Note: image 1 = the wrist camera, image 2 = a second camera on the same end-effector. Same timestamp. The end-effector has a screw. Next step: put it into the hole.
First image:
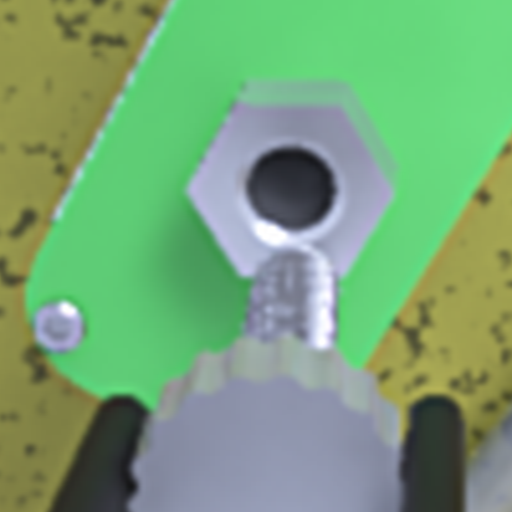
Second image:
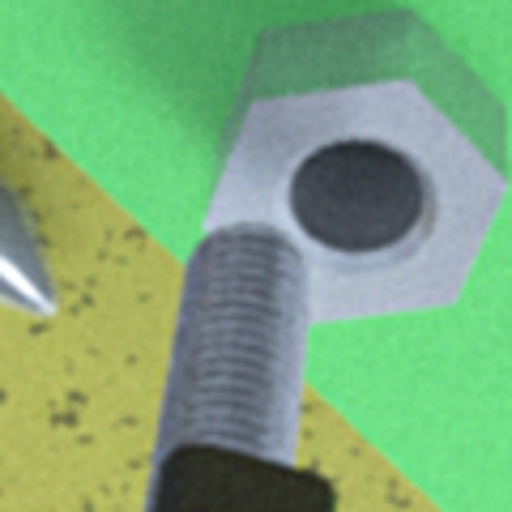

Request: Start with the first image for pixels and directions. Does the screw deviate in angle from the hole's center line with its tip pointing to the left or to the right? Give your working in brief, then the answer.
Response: Tip at (296, 284)
30 mm back along its center line: (279, 424)
If it were straight, that would be at (260, 425)
The difference has a component of 17.9 px to the right
At about 13.31 px/mm, that's 17.9 / 13.31 = 1.3 mm
Its rear end leans asin(1.3 / 30) = 2° that way, so its tip points to the left
Answer: left
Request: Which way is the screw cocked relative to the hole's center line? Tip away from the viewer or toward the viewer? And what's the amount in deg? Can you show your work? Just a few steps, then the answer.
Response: Tip at (296, 284)
30 mm back along its center line: (279, 424)
If it were straight, that would be at (260, 425)
The difference has a component of 5.2 px toward the viewer
At about 11.94 px/mm, that's 5.2 / 11.94 = 0.4 mm
Its rear end leans asin(0.4 / 30) = 1° that way, so its tip points away from the viewer
Answer: 1° away
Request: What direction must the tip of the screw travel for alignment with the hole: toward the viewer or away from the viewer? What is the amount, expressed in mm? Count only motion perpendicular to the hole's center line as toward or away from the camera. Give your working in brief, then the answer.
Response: The first image: tip at (296, 284), hole at (290, 192)
The second image: tip at (250, 270), hole at (355, 205)
Let g be the gap along the axis, d the offset away from the first image's camera, and s the offset to the right in the first image
s ≈ 2.8 mm
In the first image it looks 7.9 mm out along the axis: 0.32 g + 0.95 d - 0.03 s = 7.9
In the second image it looks 4.4 mm out along the axis: 0.55 g - 0.44 d + 0.71 s = 4.4
Solving: g = 8.8 mm, d = 5.5 mm
Answer: 5.5 mm toward
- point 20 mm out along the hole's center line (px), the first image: (268, 264)
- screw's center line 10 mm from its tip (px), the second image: (235, 374)
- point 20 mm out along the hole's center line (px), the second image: (341, 394)
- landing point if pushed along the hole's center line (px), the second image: (260, 192)
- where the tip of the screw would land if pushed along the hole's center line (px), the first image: (304, 251)
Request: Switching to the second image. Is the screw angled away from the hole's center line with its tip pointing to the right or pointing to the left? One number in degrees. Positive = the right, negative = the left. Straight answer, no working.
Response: 1
